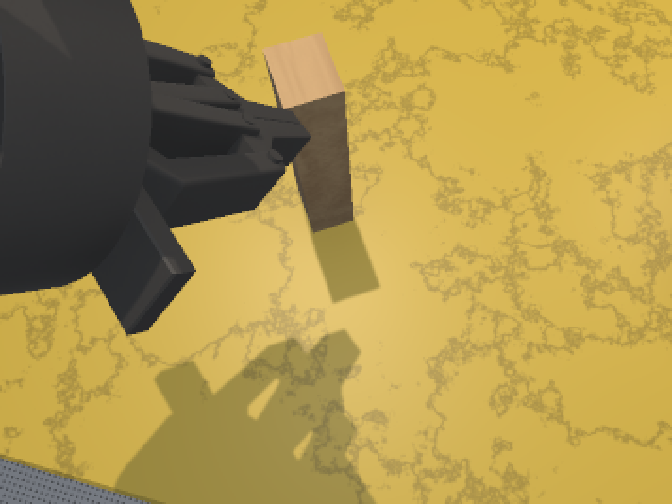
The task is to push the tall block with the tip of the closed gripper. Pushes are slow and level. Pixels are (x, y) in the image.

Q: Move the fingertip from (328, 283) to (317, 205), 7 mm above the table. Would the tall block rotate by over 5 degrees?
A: Yes.
